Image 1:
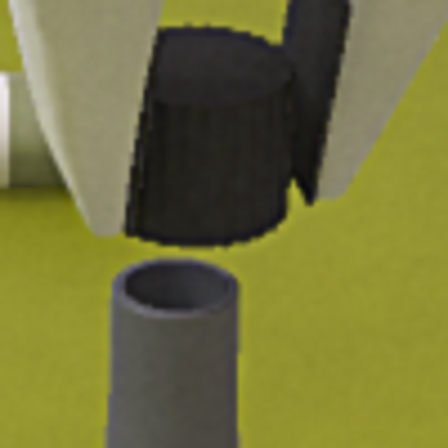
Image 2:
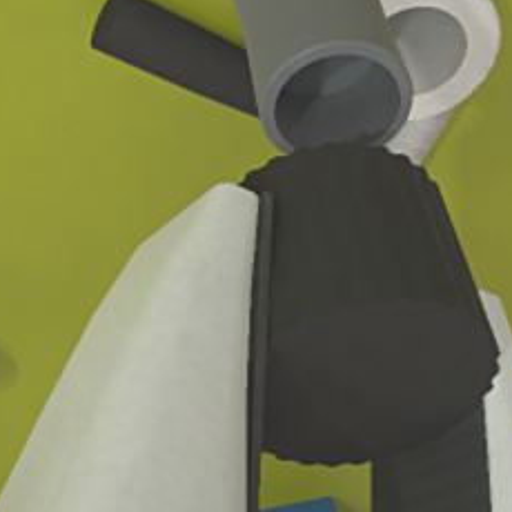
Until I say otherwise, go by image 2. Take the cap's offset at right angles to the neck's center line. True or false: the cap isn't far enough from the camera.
False

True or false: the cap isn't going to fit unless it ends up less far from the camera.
True

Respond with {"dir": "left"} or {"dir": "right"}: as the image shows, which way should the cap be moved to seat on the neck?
{"dir": "right"}

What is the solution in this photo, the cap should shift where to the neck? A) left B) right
B

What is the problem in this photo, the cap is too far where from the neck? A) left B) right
A
